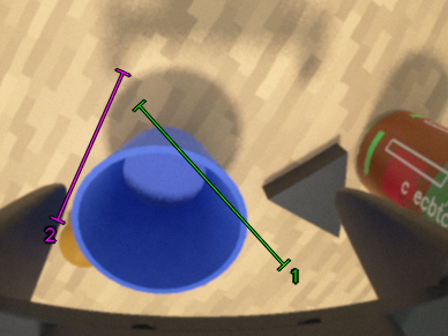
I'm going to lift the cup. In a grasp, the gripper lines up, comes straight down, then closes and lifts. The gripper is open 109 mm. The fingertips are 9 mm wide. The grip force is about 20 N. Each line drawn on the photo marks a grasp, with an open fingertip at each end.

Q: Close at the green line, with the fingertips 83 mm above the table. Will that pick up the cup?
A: No.
